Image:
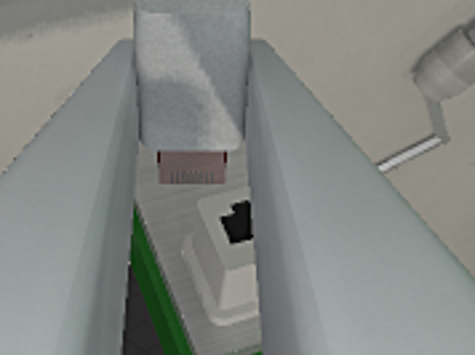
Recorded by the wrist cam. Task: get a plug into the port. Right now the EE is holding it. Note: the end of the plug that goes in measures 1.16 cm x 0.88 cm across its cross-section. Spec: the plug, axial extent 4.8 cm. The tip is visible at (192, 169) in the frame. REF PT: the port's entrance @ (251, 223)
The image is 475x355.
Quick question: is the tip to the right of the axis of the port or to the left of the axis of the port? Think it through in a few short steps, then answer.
Tip at (192, 169), port at (251, 223)
Gap along the axis ≈ 29.2 mm
Pushed straight in, it lands at (183, 255)
Its miss has a component of 63.4 px to the left
Scale that way ≈ 4.97 px/mm
Offset = 63.4 / 4.97 = 12.8 mm
Final answer: Left
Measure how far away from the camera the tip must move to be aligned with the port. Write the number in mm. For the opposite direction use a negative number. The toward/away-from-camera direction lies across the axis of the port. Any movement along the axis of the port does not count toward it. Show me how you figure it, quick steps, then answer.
Tip at (192, 169), port at (251, 223)
Gap along the axis ≈ 29.2 mm
Pushed straight in, it lands at (183, 255)
Its miss has a component of 42.6 px nearer to the camera
Scale that way ≈ 4.24 px/mm
Offset = 42.6 / 4.24 = 10.0 mm
Final answer: 10.0
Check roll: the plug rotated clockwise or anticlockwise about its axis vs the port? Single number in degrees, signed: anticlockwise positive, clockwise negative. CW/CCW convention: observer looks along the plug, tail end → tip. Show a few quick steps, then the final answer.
Across its tip, its midline runs from (159, 169) to (224, 169)
Matched to the port, that would run from (161, 179) to (222, 160)
So it's rolled about 20° clockwise
Final answer: -20
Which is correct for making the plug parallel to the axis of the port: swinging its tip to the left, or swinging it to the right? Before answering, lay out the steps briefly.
Tip at (192, 169)
30 mm back along its center line: (192, 60)
If it were straight, that would be at (203, 56)
The difference has a component of 11.0 px to the left
At about 6.41 px/mm, that's 11.0 / 6.41 = 1.7 mm
Its tail end leans asin(1.7 / 30) = 3° that way, so its tip points to the right
Final answer: Left
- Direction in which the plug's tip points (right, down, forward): [0.00, 0.63, 0.77]
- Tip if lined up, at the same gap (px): (268, 136)
